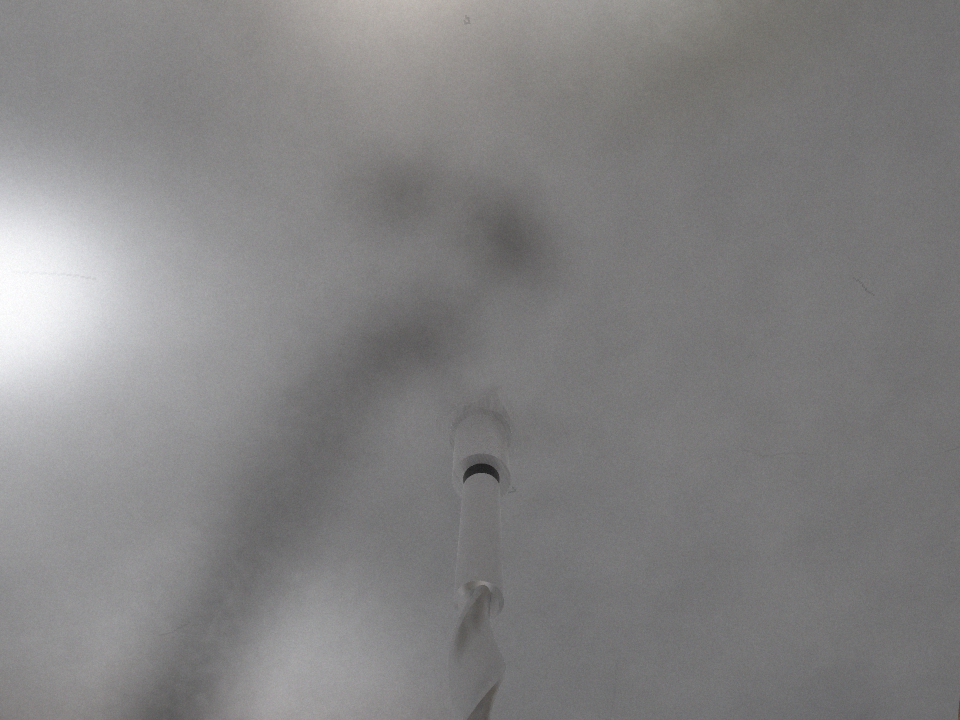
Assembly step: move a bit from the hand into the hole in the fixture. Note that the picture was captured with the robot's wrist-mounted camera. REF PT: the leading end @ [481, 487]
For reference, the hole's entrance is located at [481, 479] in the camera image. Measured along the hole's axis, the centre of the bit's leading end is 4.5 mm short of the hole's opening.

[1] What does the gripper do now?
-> It's lined up and straight, so slide it straight in.

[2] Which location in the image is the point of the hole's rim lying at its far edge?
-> [481, 495]

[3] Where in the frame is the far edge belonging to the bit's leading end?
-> [481, 500]

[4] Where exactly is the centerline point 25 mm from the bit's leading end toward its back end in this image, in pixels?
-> [480, 537]

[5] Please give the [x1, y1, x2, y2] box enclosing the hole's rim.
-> [463, 463, 499, 495]

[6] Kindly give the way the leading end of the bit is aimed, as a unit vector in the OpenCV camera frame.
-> [0.01, -0.30, 0.95]

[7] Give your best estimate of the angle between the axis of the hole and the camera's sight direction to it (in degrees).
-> 31

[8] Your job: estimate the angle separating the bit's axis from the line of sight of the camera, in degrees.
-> 30

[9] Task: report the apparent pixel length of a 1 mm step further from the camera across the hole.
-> 2.8

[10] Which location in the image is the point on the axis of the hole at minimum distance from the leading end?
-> [481, 487]

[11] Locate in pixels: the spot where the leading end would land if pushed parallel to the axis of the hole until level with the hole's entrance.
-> [481, 479]
